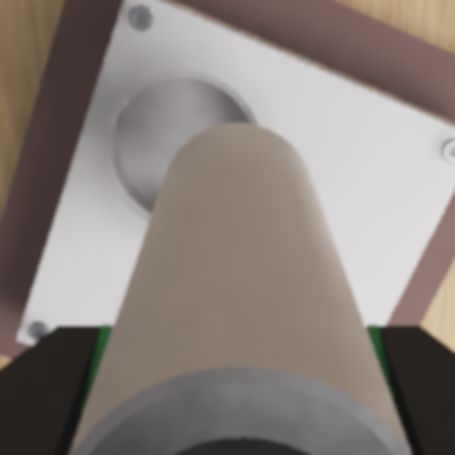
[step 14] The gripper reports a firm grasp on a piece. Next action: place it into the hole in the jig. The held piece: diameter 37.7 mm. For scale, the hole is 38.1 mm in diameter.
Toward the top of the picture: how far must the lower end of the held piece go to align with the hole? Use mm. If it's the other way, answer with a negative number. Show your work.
Leading end at (238, 200), hole at (183, 154)
Gap along the axis ≈ 17.7 mm
Pushed straight in, it lands at (238, 183)
Its miss has a component of 29.9 px toward the bottom of the picture
Scale that way ≈ 3.79 px/mm
Offset = 29.9 / 3.79 = 7.9 mm
Answer: 7.9
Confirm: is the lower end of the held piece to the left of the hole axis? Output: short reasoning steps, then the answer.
Leading end at (238, 200), hole at (183, 154)
Gap along the axis ≈ 17.7 mm
Pushed straight in, it lands at (238, 183)
Its miss has a component of 53.9 px to the right
Scale that way ≈ 3.8 px/mm
Offset = 53.9 / 3.8 = 14.2 mm
Answer: no
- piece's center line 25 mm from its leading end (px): (238, 229)
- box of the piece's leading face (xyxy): [161, 122, 314, 273]
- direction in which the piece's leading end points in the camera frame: [-0.02, -0.42, 0.91]
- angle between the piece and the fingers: 14 degrees
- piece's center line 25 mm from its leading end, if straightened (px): (238, 229)
